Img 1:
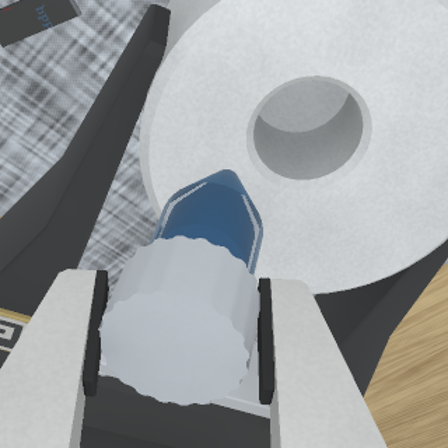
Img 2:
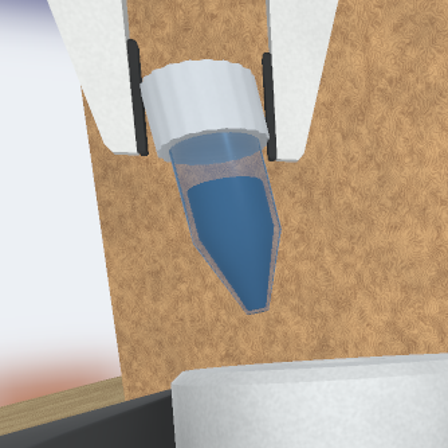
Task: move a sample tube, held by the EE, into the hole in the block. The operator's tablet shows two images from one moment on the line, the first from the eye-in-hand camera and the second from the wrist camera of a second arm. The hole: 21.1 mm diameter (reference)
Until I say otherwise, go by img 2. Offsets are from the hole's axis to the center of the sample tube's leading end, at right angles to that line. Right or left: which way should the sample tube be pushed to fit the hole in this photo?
It should be pushed to the right.
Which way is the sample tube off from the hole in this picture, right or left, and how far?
Left, 15.2 mm
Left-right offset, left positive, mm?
15.2 mm
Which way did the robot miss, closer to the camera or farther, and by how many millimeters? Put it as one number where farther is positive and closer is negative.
-4.7 mm
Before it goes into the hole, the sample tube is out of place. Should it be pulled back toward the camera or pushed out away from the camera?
Pushed out
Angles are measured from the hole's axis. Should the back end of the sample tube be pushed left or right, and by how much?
Right, 10.2°
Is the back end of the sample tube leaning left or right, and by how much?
Left, 10.2°
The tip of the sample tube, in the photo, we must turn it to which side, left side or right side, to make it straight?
left
